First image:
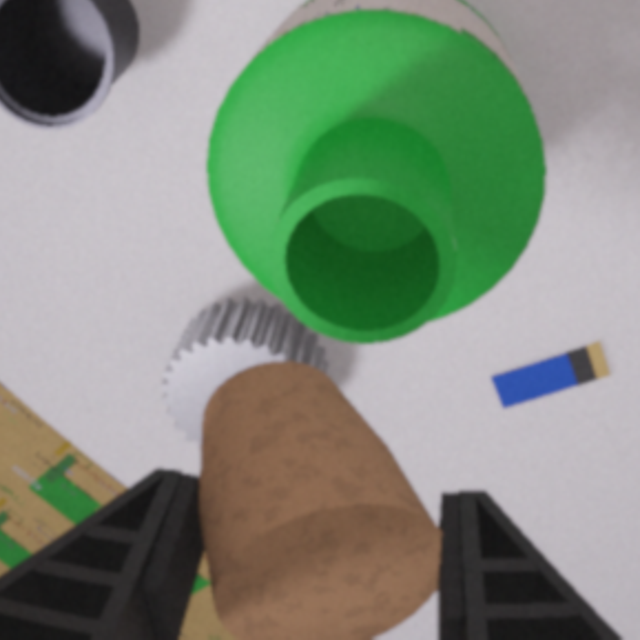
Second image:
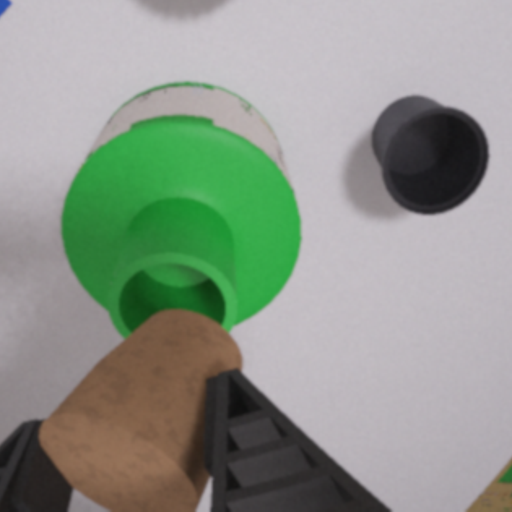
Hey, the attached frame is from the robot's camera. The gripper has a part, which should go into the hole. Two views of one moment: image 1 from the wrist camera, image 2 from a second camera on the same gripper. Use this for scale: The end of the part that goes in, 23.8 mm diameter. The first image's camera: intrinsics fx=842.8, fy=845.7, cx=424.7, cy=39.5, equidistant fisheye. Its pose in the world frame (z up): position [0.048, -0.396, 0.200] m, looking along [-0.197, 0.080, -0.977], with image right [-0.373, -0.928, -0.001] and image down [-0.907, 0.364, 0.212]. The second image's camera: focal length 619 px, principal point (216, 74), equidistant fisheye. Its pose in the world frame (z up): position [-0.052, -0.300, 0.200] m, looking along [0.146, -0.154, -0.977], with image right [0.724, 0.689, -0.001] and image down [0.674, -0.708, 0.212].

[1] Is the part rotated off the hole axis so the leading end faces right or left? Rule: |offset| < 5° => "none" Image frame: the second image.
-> Right

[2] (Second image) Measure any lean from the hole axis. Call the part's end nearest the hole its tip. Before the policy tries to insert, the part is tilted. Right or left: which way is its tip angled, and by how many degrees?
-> Right, 20 degrees

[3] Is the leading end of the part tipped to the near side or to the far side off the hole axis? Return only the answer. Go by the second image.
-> Near side

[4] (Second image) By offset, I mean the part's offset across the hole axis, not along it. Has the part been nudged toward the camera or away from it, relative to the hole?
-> Toward it

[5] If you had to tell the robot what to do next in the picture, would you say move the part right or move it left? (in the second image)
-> I'd say move it left.

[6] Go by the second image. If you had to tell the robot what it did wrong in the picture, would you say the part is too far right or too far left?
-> I'd say it's too far right.

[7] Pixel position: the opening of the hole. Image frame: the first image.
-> (361, 265)

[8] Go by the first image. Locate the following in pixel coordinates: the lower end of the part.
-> (273, 418)

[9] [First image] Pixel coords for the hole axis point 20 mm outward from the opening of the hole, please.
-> (351, 333)

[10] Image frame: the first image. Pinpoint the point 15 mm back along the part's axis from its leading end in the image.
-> (301, 497)

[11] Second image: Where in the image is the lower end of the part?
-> (191, 351)

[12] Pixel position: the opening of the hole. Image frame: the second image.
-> (172, 308)

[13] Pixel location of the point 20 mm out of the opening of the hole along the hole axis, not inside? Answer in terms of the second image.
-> (165, 363)

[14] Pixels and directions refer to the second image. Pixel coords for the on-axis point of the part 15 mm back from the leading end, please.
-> (156, 409)

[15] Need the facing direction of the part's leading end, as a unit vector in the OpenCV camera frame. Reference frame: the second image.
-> [0.35, -0.29, 0.89]

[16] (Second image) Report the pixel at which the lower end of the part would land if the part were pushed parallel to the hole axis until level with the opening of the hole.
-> (196, 268)

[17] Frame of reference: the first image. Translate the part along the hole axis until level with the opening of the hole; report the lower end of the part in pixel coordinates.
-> (302, 305)

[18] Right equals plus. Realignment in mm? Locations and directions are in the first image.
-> 8 mm

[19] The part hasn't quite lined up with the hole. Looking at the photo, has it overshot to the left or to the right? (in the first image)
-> It has overshot to the left.
